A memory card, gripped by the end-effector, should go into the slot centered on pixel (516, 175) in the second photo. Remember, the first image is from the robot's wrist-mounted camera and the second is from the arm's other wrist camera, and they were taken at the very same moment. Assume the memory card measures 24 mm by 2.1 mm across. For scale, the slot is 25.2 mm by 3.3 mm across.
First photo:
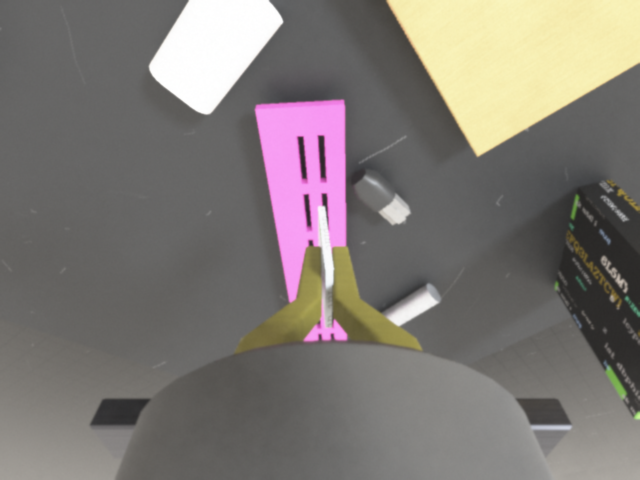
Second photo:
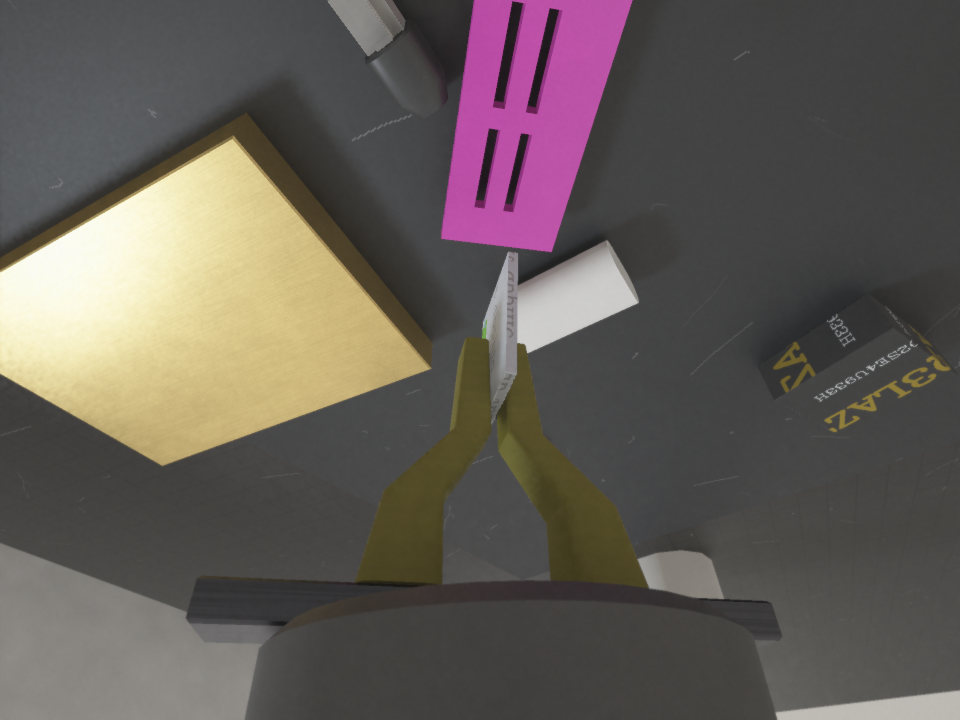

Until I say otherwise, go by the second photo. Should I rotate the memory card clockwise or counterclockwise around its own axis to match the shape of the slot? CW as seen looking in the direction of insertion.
counterclockwise

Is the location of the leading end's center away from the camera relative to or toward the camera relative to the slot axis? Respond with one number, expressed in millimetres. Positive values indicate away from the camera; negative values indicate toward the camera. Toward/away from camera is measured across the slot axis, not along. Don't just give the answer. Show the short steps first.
The second photo: leading end at [499, 289], slot at [516, 175]
The first photo: leading end at [321, 235], slot at [302, 161]
Let g be the gap along the axis, d the offset away from the second photo's camera, and s the offset to the right in the second photo
s ≈ -8.2 mm
In the second photo it looks 24.0 mm out along the axis: 0.49 g + 0.87 d + 0.04 s = 24.0
In the first photo it looks 25.2 mm out along the axis: 0.51 g - 0.77 d + 0.37 s = 25.2
Solving: g = 52.7 mm, d = -1.7 mm
So: -1.7

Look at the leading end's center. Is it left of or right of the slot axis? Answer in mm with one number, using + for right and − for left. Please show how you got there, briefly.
Leading end at [499, 289], slot at [516, 175]
Gap along the axis ≈ 52.5 mm
Pushed straight in, it lands at [488, 173]
Its miss has a component of 27.8 px left
Scale that way ≈ 3.4 px/mm
Offset = 27.8 / 3.4 = 8.2 mm
So: -8.2

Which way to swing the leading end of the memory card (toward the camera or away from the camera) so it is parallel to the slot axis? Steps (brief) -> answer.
Leading end at [499, 289]
30 mm back along its center line: [495, 399]
If it were straight, that would be at [508, 391]
The difference has a component of 7.7 px away from the camera
At about 3.23 px/mm, that's 7.7 / 3.23 = 2.4 mm
Its rear end leans asin(2.4 / 30) = 5° that way, so its leading end points toward the camera
So: away
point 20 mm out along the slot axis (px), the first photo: [301, 185]
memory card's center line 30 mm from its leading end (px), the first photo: [328, 295]
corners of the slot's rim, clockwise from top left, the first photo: [296, 136], [303, 135], [308, 183], [301, 184]
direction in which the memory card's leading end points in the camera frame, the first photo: [-0.06, -0.59, 0.80]
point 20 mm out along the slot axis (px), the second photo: [522, 212]
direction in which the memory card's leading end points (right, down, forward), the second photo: [0.05, -0.79, 0.61]
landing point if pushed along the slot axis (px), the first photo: [320, 158]
